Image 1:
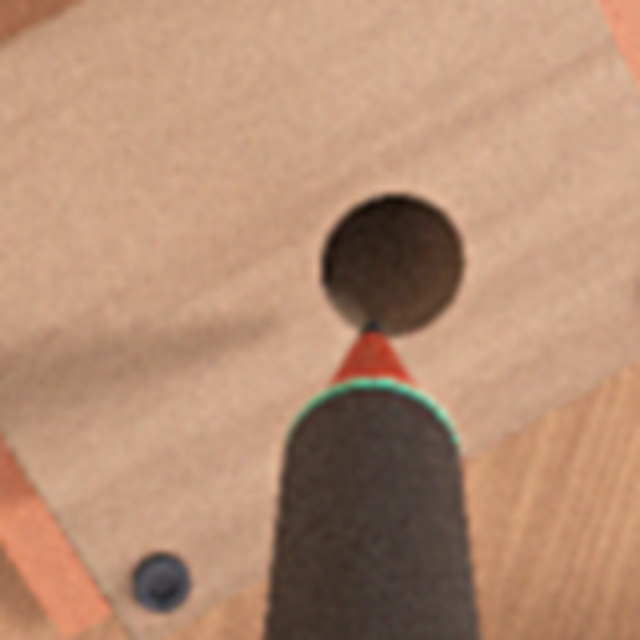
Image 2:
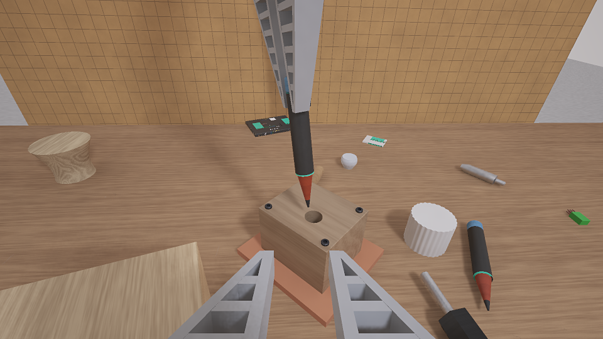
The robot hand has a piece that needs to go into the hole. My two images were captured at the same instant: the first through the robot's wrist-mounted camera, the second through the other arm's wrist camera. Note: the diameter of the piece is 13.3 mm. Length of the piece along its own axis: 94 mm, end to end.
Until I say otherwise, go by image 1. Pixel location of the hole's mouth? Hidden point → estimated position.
(393, 266)

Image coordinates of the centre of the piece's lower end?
(371, 326)

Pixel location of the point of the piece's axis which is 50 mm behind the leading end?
(371, 607)

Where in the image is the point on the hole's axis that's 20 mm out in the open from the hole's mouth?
(440, 329)

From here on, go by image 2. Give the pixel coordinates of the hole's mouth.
(313, 216)

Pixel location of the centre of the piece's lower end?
(308, 207)

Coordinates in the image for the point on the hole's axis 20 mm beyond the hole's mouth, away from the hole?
(314, 195)

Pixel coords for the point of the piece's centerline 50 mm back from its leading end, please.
(301, 143)

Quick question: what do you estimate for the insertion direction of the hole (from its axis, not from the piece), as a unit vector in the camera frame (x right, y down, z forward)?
[-0.03, 0.84, 0.54]

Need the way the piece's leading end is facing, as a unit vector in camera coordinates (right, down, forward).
[0.10, 0.91, 0.41]

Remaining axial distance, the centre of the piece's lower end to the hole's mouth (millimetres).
7.7 mm

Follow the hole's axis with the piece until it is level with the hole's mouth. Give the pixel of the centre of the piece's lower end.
(307, 214)

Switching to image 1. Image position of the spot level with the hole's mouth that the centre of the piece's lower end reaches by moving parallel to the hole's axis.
(356, 301)

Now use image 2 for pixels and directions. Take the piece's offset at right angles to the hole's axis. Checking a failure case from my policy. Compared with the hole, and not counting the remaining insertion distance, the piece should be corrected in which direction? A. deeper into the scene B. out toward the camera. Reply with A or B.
B

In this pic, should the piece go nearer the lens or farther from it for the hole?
Nearer

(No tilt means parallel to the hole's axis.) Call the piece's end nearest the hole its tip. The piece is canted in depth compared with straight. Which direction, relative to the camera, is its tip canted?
Toward the camera

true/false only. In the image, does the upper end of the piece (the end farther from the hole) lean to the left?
true

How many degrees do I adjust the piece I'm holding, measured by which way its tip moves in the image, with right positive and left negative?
-8°
